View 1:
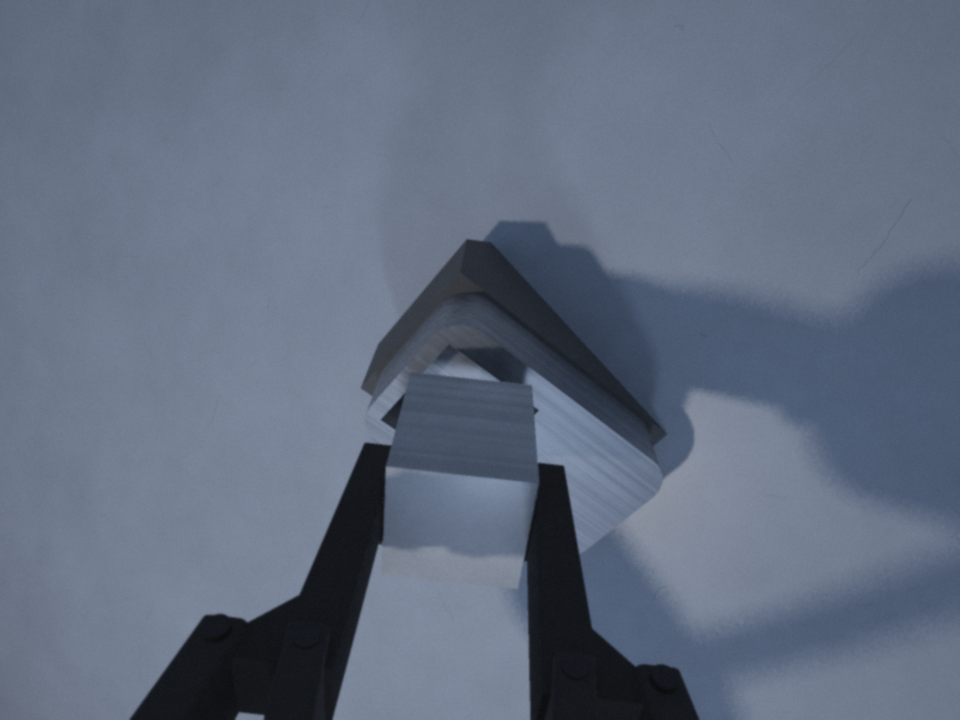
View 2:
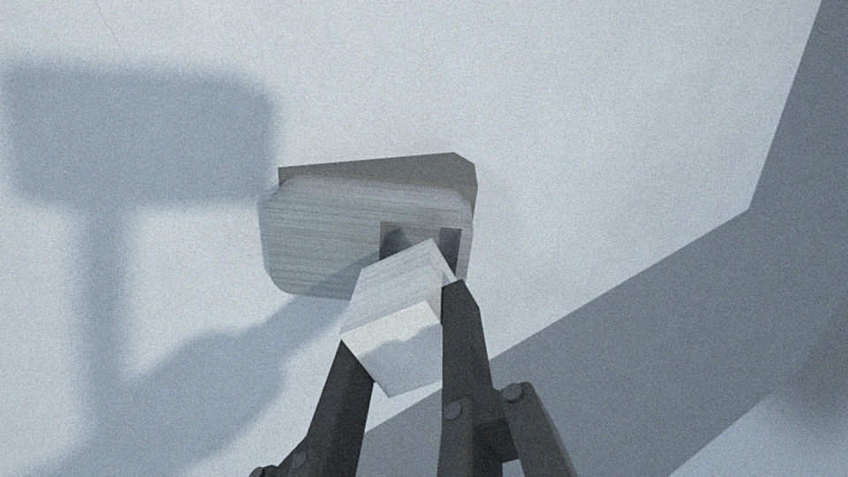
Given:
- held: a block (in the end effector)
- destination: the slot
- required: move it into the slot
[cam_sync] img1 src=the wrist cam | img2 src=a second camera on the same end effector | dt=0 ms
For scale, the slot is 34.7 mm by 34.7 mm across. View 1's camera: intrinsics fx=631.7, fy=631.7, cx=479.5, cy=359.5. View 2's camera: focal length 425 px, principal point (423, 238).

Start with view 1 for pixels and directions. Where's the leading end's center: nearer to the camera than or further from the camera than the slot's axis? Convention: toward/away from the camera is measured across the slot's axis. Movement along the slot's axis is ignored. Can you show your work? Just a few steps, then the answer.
View 1: leading end at (465, 428), slot at (458, 415)
View 2: leading end at (415, 284), slot at (418, 259)
Let g be the gap along the axis, d the offset away from view 1's camera, and s the offset to the right in view 1
s ≈ 2.4 mm
In view 1 it looks 3.4 mm out along the axis: 0.56 g + 0.83 d - 0.01 s = 3.4
In view 2 it looks 10.4 mm out along the axis: 0.53 g - 0.7 d + 0.49 s = 10.4
Solving: g = 12.1 mm, d = -4.0 mm
So: Nearer
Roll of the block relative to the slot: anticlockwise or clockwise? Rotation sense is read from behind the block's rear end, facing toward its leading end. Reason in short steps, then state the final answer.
Across its leading end, its midline runs from (407, 421) to (523, 434)
Matched to the slot, that would run from (419, 395) to (510, 458)
So it's rolled about 33° anticlockwise
So: Anticlockwise
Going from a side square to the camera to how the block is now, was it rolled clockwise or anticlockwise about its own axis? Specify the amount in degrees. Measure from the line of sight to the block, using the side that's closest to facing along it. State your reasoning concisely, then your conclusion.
Across its leading end, its midline runs from (407, 421) to (523, 434)
Square to the camera, that would run from (407, 422) to (523, 433)
So it's rolled about 1° clockwise
So: 1° clockwise
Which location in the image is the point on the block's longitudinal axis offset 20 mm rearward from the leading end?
(461, 472)
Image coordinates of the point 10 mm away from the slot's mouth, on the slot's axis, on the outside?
(456, 434)
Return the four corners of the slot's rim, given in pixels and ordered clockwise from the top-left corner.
(449, 344), (539, 410), (467, 478), (380, 419)
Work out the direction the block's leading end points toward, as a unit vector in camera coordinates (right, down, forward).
[0.03, -0.48, 0.88]
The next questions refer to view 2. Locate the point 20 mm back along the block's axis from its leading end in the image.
(411, 314)
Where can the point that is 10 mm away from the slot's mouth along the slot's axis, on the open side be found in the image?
(416, 272)
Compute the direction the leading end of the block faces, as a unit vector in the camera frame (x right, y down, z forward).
[0.07, -0.48, 0.87]
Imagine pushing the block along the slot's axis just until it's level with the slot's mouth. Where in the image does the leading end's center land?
(417, 268)
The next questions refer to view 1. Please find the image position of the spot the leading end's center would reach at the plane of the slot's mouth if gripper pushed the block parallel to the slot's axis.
(468, 405)
